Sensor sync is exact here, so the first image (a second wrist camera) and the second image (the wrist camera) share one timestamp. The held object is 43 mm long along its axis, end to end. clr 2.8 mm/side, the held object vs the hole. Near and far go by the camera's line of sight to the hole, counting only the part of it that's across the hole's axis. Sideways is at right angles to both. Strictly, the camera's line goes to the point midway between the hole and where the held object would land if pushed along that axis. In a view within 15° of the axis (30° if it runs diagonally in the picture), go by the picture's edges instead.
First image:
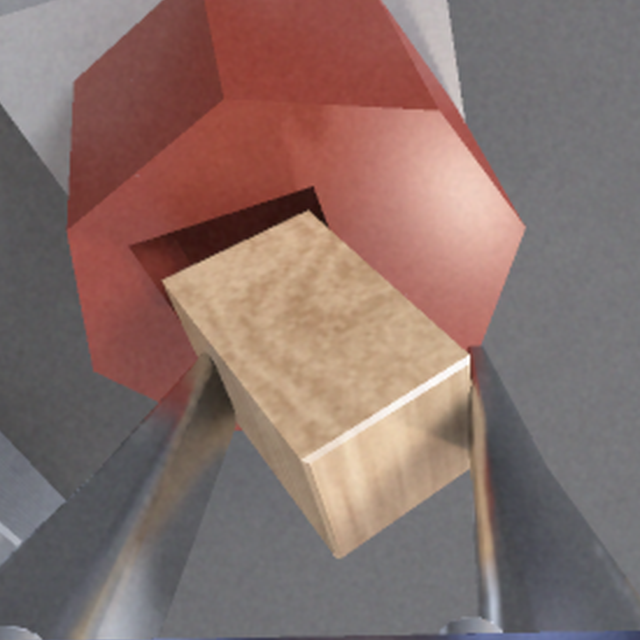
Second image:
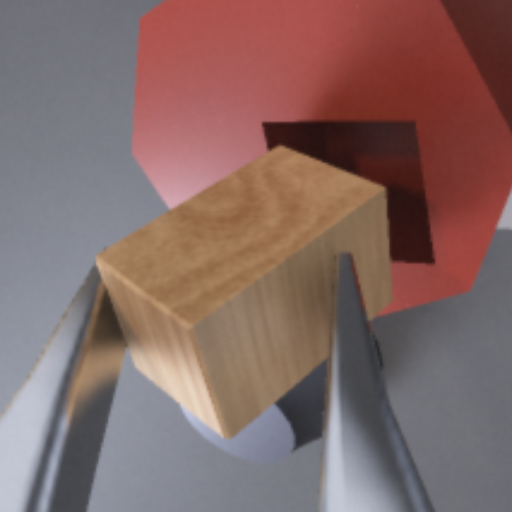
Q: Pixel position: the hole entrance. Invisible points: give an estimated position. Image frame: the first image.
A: (255, 281)
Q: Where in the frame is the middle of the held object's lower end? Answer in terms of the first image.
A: (256, 301)
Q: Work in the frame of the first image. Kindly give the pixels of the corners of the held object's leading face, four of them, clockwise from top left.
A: (165, 279), (303, 213), (329, 318), (212, 382)
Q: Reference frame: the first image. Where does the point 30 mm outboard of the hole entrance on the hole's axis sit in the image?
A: (281, 413)
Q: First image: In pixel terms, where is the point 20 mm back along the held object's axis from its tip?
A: (316, 368)
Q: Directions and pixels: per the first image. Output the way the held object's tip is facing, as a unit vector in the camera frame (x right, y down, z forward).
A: [-0.61, -0.57, 0.55]
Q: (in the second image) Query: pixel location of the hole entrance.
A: (348, 194)
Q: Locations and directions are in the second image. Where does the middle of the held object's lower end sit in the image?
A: (338, 221)
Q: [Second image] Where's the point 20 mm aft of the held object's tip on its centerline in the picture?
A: (261, 276)
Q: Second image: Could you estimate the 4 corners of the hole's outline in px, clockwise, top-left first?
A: (261, 121), (415, 120), (435, 264), (293, 255)
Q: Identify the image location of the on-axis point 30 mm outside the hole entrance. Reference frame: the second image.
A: (284, 285)
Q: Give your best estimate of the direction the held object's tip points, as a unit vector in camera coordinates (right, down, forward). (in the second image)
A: [0.60, -0.44, 0.67]
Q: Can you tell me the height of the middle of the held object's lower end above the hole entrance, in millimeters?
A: 7.0 mm
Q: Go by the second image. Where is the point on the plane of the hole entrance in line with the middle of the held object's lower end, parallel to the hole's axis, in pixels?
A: (351, 202)
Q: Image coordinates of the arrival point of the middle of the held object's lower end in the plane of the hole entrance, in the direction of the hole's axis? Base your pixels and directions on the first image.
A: (251, 273)
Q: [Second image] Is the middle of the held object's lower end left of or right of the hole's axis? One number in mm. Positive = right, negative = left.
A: 1.3
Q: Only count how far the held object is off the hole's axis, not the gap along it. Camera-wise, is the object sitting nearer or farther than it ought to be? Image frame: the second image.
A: farther
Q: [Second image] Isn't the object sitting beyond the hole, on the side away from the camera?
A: Yes
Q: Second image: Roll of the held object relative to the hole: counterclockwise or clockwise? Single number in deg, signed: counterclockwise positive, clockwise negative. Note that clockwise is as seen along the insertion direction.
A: -7
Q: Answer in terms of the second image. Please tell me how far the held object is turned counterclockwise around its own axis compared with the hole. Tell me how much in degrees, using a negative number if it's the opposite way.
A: -7
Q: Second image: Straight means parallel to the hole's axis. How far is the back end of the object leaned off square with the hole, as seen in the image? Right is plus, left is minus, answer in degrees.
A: -16°
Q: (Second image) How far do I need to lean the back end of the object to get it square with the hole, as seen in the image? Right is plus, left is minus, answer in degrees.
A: 16°
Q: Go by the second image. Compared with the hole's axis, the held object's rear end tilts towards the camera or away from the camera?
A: Away
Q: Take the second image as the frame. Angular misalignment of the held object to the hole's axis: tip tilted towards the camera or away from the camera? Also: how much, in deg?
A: Towards, 14°
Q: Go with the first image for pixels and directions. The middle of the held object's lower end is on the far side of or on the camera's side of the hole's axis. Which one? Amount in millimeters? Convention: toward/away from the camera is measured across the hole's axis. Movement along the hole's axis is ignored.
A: Camera's side, 1.9 mm
